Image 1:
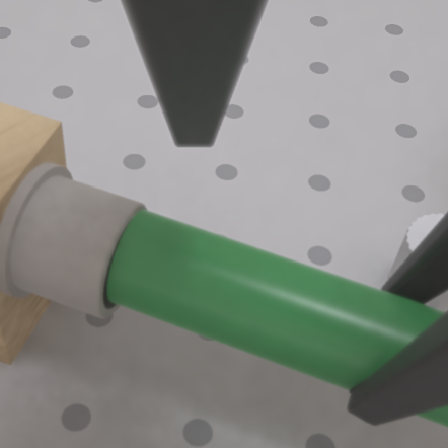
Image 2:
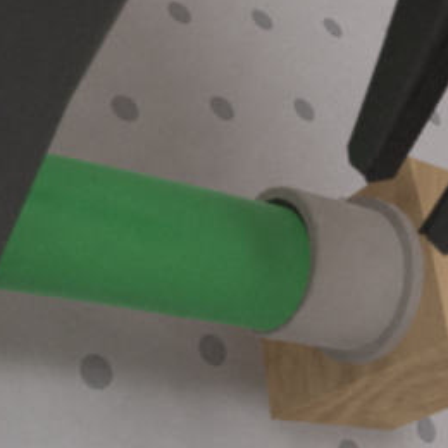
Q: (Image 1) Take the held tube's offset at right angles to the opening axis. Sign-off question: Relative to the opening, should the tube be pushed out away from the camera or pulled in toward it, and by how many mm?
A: In toward the camera, 1 mm
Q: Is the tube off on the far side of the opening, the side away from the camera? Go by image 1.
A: Yes
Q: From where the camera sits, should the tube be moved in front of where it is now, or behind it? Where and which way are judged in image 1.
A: in front
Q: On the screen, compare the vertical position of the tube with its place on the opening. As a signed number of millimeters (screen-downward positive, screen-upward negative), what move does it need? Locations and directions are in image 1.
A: +1 mm
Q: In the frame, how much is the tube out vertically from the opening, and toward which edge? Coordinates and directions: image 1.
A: 1 mm, toward the top edge
